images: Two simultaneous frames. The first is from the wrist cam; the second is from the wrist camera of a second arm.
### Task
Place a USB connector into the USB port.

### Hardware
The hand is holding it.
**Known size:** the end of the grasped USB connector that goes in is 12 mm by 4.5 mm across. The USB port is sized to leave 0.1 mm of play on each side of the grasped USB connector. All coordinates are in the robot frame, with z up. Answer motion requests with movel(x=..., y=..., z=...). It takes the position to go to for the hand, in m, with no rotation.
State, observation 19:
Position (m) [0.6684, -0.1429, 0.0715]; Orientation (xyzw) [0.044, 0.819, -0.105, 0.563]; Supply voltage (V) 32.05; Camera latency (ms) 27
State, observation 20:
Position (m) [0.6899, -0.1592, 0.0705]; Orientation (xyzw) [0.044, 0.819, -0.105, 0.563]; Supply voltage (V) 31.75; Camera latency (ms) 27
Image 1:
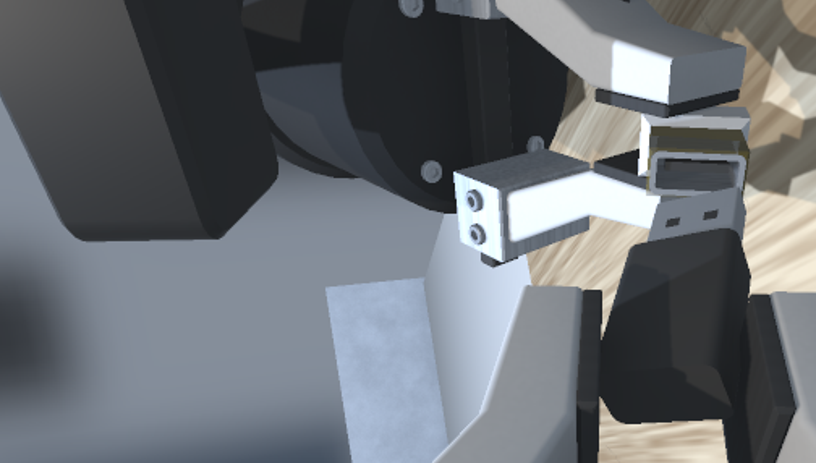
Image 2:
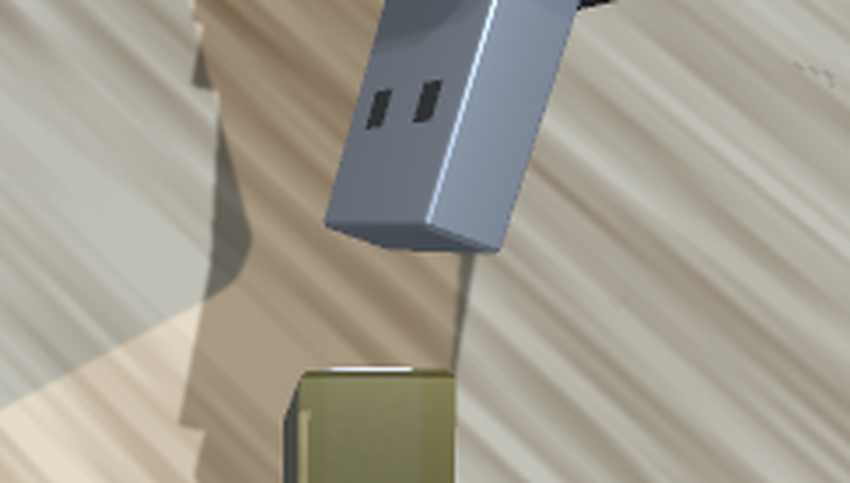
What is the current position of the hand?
[0.6899, -0.1592, 0.0705]
